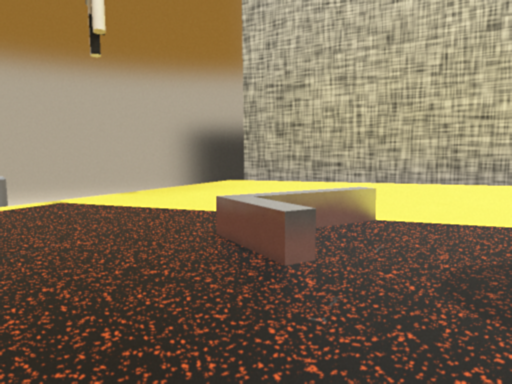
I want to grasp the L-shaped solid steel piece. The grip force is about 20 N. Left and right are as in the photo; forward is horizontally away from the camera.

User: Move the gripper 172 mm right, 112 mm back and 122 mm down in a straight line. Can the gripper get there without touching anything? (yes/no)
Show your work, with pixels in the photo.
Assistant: Path of the gripper's tip: [97, 44] to [296, 182]
Height above the table: 150 mm to 28 mm
Nothing is in the way.
Answer: yes
